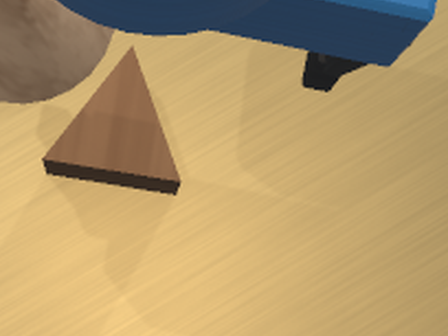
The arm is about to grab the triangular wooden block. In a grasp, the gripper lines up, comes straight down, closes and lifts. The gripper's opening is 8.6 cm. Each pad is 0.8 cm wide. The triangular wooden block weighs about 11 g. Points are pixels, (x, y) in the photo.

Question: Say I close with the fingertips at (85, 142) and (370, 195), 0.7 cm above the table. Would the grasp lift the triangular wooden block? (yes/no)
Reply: no
